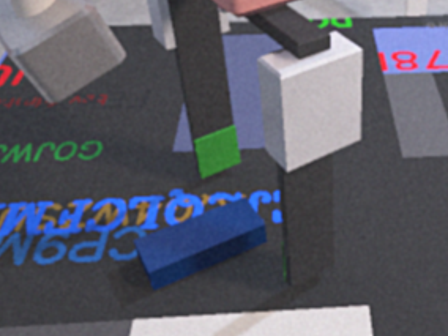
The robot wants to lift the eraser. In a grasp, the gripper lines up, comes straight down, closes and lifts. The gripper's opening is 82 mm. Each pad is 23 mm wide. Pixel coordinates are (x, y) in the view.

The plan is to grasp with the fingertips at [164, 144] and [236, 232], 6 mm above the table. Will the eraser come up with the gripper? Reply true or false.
false
